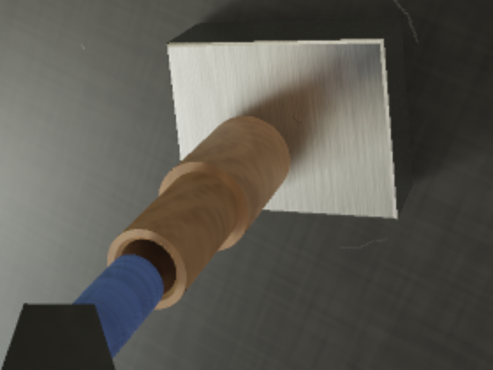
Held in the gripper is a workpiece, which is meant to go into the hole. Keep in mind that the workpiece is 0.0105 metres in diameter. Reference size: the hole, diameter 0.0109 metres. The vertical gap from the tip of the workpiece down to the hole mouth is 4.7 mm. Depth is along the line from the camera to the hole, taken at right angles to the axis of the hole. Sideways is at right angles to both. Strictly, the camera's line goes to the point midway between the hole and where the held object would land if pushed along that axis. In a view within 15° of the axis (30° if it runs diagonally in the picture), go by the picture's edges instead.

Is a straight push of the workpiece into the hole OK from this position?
Yes. It's lined up and straight, so push it straight in.
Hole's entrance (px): (146, 269)
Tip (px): (136, 281)
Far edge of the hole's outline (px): (129, 287)
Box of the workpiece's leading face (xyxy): [110, 254, 163, 308]
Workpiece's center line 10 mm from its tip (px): (112, 308)
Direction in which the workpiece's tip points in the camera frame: [0.46, -0.22, 0.86]
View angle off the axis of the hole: 35°
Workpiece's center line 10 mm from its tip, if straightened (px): (112, 308)
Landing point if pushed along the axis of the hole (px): (147, 269)
